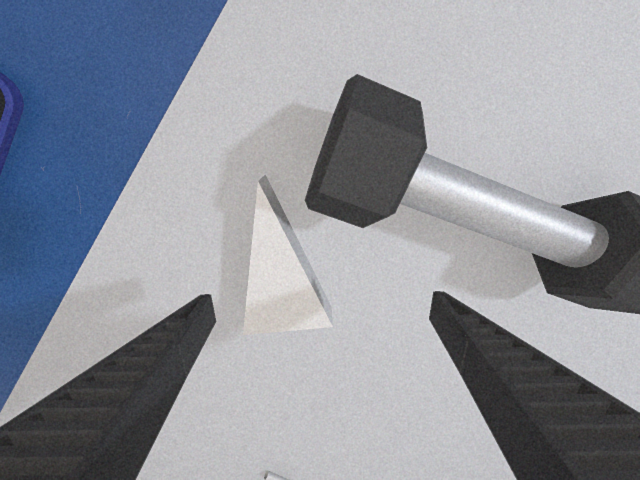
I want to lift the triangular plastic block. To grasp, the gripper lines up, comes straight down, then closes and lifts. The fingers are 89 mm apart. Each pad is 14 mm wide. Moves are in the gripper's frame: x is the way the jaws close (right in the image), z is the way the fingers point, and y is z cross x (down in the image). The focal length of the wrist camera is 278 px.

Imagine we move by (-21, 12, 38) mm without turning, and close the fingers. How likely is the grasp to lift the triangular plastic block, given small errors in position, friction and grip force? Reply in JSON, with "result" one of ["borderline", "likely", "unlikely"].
{"result": "borderline"}

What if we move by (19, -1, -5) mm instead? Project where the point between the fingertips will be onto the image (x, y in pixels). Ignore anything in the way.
(370, 312)

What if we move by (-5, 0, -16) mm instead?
(308, 334)

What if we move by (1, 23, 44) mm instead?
(323, 293)

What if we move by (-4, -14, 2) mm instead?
(310, 273)

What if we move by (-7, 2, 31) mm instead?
(309, 274)

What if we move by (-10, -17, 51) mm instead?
(302, 226)
